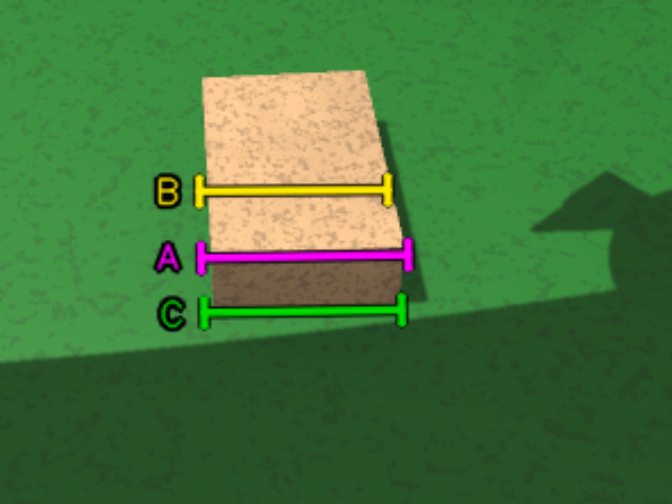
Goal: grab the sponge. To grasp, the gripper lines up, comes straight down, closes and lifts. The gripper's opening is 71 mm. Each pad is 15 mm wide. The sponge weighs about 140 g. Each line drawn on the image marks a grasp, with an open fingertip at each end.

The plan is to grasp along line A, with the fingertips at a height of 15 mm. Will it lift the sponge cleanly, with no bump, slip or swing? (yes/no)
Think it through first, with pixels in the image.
Open fingertips: (201, 258) and (408, 254)
Way in: clear.
The fingers overlap it by 13 mm from their tips.
Width at the pads: 63 mm
Once gripped, the pads press on it head-on.
Weight: about 140 g
Center of mass: (293, 183), 39 mm horizontally from the middle of where it's gripped
The pads can hold that.
Answer: yes
